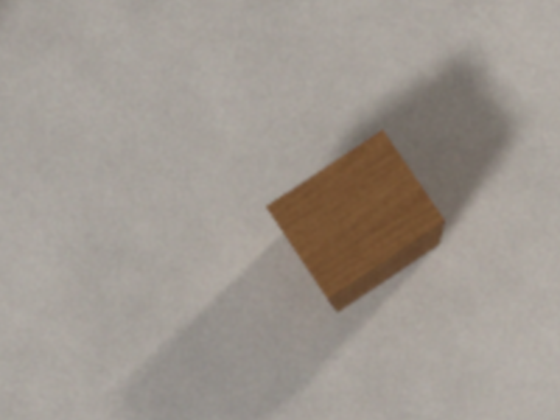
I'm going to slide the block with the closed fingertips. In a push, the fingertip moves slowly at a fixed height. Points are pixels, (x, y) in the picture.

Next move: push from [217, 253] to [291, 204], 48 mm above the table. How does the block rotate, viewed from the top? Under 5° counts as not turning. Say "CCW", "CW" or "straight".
CW

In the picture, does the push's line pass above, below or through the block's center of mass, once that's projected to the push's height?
Above it

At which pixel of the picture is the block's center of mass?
[358, 226]
